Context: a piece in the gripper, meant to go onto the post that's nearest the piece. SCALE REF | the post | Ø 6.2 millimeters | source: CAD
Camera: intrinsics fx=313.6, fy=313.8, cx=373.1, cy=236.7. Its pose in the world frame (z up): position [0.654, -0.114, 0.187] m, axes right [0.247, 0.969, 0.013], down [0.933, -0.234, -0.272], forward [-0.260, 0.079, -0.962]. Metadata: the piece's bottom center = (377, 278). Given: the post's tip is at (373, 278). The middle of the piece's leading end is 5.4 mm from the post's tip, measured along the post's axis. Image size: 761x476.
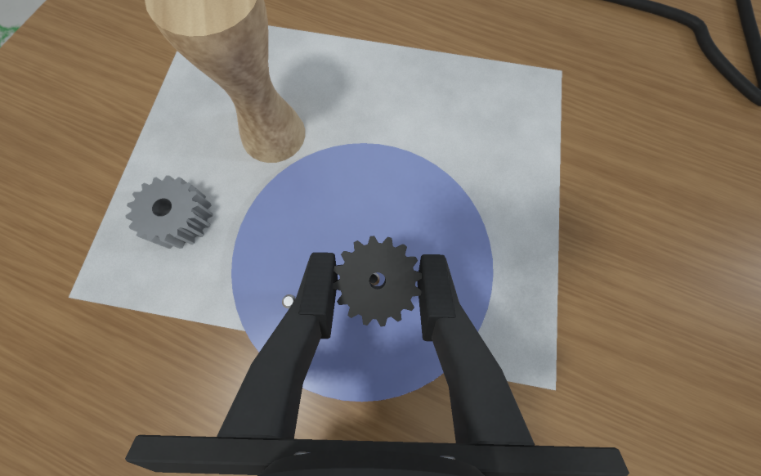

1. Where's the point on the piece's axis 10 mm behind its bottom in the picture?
(377, 280)
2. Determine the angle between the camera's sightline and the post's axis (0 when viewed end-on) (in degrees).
8 degrees
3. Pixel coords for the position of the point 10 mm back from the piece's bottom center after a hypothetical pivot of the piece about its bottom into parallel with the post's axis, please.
(377, 275)
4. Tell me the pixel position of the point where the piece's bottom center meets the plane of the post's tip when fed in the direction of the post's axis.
(376, 280)
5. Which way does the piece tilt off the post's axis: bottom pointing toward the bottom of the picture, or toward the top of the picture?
up
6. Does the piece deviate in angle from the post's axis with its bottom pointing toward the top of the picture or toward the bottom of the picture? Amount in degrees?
up, 13 degrees
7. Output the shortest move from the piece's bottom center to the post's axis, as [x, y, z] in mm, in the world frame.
[-1.2, -1.5, 0.0]
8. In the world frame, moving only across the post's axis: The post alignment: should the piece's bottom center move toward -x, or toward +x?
-x
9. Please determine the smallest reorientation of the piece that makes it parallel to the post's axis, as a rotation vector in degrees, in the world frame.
[-4, -13, 0]
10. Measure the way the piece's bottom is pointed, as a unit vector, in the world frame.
[-0.22, 0.07, -0.97]
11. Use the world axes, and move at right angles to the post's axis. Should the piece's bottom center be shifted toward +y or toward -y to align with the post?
-y
